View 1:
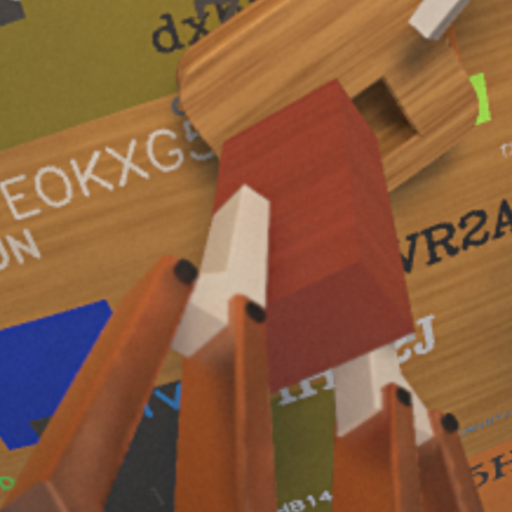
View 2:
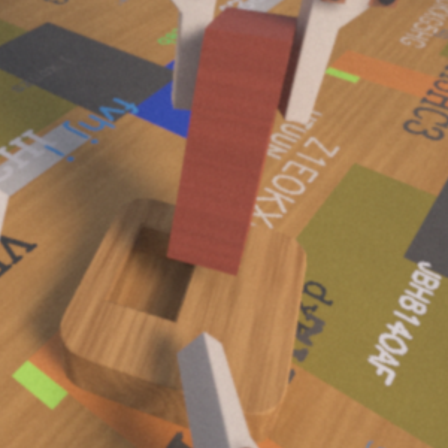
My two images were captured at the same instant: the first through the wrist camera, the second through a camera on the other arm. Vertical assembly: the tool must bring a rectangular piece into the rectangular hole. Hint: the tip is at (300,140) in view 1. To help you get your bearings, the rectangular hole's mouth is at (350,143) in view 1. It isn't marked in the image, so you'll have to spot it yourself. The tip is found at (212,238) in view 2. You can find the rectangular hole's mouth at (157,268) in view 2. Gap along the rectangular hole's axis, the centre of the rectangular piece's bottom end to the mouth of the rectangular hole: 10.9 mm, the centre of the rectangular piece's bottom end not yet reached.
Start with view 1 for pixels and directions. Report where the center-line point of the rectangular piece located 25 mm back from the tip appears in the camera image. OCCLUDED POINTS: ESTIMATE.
(301,187)
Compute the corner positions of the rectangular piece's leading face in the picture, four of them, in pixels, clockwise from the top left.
(223,141), (336,77), (377,138), (267,197)
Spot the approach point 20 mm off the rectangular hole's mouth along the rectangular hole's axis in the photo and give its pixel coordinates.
(369,169)
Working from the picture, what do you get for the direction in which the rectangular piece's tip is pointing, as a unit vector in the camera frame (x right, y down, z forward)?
[0.00, -0.45, 0.89]
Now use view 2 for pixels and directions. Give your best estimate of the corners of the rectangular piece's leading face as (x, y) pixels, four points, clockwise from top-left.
(191,206), (251,221), (236,276), (167,256)
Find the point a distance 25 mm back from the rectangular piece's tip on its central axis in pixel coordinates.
(224,177)
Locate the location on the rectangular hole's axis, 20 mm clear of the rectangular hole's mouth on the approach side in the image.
(160,230)
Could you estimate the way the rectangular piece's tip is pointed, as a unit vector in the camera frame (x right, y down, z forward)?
[-0.08, 0.91, 0.42]
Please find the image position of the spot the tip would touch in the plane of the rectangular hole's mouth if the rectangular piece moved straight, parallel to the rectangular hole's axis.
(208,258)
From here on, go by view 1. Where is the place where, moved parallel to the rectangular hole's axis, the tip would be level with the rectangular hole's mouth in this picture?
(292,126)
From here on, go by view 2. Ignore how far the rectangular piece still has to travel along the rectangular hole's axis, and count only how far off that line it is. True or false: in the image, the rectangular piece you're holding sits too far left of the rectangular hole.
False
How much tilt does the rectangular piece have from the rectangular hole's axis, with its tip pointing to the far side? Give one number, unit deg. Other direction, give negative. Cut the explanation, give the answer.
-14
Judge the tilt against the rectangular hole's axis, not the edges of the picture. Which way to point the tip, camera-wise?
Away from the camera.
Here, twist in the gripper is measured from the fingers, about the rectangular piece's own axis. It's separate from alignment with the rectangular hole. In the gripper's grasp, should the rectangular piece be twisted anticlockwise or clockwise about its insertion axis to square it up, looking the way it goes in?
Anticlockwise
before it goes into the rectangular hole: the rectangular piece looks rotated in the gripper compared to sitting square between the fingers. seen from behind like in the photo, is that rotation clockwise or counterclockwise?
clockwise
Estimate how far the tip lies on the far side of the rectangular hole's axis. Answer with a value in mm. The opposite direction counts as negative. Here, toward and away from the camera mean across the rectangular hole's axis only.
9
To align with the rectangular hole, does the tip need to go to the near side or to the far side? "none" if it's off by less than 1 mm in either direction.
Near side
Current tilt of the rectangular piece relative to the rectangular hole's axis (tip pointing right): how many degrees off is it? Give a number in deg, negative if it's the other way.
-2
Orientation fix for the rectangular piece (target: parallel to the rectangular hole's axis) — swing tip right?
Yes
